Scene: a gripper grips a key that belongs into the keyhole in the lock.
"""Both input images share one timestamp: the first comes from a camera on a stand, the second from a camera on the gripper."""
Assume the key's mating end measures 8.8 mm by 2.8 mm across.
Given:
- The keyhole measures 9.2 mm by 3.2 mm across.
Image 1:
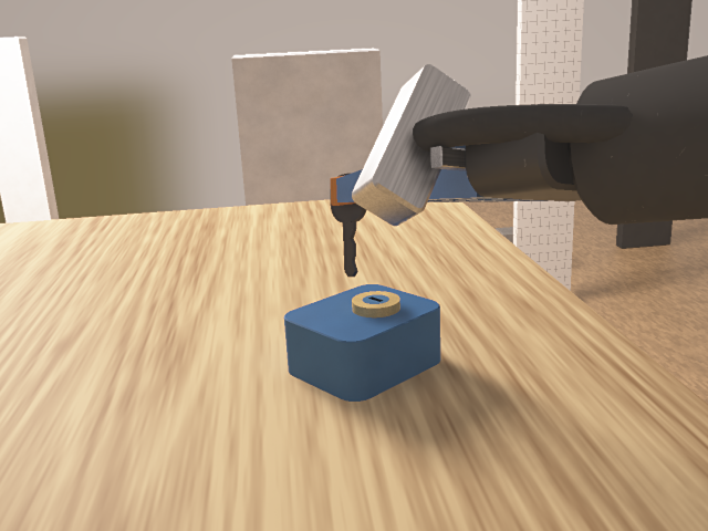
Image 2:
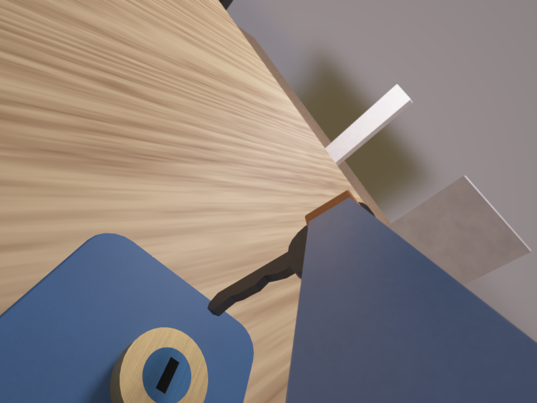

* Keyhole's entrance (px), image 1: (375, 299)
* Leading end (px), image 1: (351, 277)
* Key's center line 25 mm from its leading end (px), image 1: (349, 232)
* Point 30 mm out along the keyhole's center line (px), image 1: (373, 246)
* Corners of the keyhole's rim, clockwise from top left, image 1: (367, 298), (372, 296), (383, 300), (379, 302)
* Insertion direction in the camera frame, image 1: [0.05, 0.95, 0.31]
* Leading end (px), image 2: (210, 308)
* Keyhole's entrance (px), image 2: (168, 374)
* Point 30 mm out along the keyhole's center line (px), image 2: (234, 331)
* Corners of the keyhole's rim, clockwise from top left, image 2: (170, 356), (179, 362), (165, 394), (155, 388)
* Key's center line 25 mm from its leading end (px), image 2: (275, 271)
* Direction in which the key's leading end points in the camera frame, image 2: [-0.83, 0.52, 0.20]
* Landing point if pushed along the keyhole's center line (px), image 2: (195, 320)
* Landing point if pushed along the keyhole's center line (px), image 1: (352, 291)
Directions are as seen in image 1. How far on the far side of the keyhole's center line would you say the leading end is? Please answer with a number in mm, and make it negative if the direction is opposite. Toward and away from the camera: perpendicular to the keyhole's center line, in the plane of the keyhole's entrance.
14.6
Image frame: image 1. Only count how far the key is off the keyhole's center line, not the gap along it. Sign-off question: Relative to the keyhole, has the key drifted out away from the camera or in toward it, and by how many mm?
Out away from the camera, 14.6 mm
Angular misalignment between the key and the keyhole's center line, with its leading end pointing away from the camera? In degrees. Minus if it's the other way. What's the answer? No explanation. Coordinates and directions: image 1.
-18
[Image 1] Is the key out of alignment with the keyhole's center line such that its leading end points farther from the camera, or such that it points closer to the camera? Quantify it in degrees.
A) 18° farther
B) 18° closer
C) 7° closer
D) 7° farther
B
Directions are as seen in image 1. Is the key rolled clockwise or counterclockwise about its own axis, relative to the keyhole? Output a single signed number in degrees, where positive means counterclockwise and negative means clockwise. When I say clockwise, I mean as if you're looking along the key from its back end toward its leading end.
0
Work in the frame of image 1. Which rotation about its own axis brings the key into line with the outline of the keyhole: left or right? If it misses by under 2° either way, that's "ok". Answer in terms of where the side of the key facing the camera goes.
ok
